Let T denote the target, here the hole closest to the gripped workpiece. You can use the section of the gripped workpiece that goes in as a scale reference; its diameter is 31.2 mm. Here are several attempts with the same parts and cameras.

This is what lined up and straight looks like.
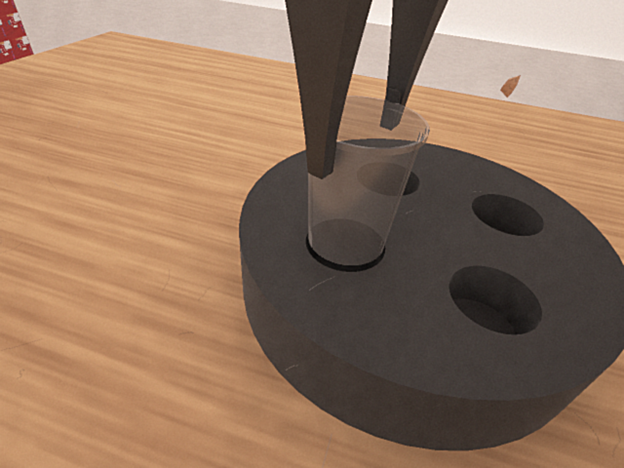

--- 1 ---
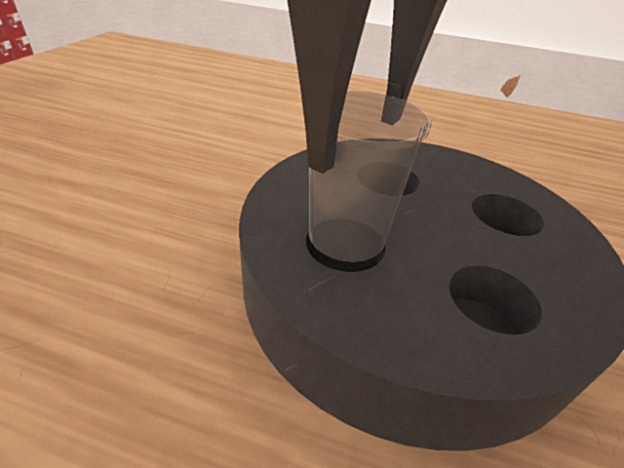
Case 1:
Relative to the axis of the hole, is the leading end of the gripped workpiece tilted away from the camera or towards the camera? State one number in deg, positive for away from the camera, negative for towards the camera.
0
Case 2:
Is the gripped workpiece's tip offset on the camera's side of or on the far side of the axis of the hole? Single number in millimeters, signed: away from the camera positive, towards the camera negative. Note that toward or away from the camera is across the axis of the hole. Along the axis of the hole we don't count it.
0.0
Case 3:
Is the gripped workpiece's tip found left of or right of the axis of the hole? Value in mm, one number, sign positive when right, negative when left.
0.1
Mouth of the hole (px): [345, 243]

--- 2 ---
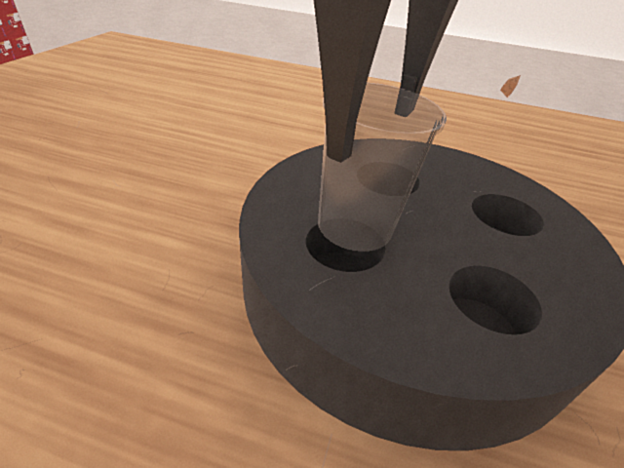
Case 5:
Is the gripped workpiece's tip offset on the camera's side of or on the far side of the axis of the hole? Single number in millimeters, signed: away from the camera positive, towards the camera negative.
5.3
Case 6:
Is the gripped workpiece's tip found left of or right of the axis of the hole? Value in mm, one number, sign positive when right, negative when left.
2.6
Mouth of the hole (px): [345, 243]

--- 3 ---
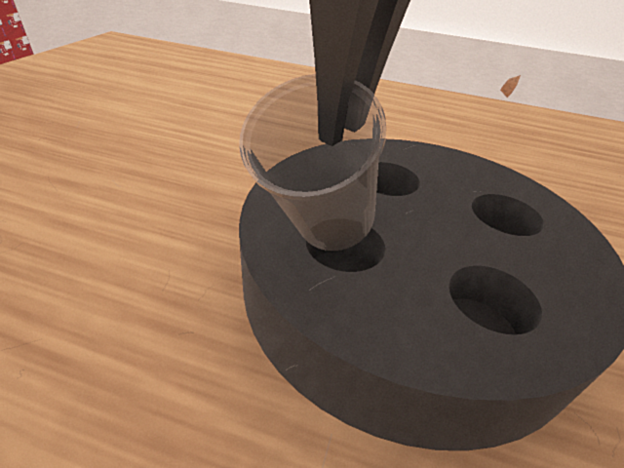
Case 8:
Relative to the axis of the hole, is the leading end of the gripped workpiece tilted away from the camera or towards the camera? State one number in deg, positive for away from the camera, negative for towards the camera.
28
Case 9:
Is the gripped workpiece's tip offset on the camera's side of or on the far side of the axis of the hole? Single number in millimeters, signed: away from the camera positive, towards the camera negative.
0.4
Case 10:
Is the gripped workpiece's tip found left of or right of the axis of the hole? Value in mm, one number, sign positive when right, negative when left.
-6.0
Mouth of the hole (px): [345, 243]

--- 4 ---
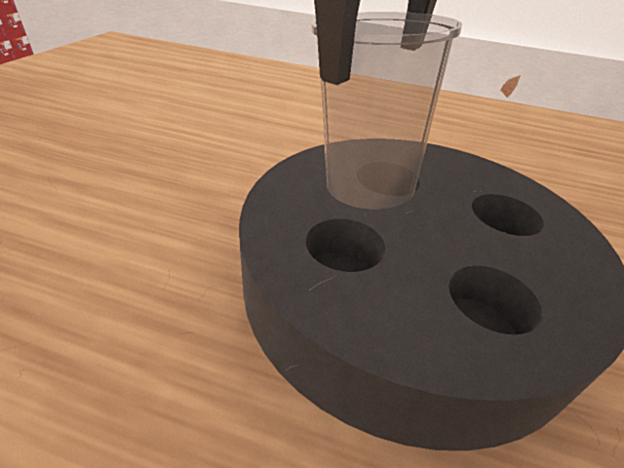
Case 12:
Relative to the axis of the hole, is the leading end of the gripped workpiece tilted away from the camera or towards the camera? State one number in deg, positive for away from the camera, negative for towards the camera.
-2
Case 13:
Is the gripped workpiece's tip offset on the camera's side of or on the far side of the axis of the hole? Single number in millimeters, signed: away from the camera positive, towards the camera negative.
-2.4
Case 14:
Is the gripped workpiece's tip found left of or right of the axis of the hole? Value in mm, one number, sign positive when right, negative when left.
5.4
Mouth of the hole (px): [345, 243]

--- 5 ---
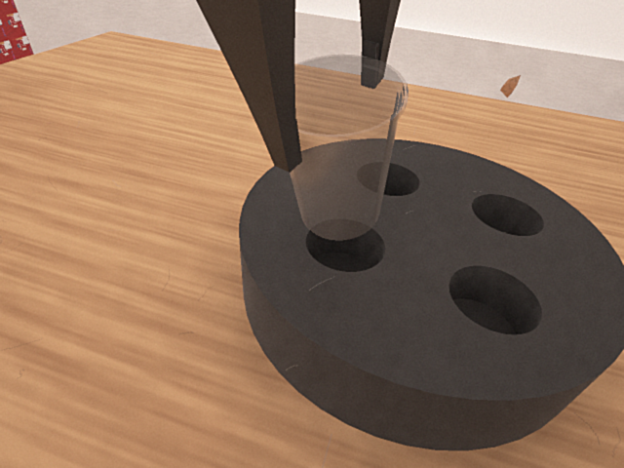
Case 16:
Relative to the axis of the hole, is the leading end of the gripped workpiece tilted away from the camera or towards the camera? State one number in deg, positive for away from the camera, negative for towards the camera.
14
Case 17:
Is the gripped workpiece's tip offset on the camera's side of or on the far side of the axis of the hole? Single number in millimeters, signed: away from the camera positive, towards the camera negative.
2.3
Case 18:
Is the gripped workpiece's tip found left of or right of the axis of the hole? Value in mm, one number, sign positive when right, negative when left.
-4.4
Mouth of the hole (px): [345, 243]

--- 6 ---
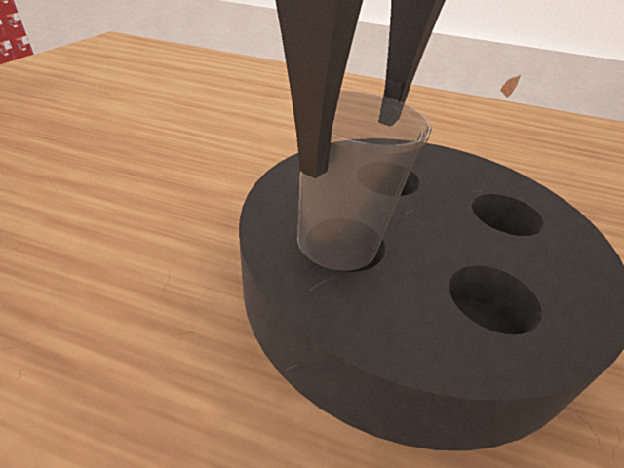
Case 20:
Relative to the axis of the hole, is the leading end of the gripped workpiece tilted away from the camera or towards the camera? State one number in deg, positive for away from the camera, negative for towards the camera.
-1
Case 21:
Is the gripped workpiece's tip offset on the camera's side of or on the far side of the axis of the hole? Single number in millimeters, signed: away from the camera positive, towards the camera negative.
-8.2
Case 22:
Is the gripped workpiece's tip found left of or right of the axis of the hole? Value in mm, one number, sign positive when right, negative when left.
-3.3
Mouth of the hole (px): [345, 243]
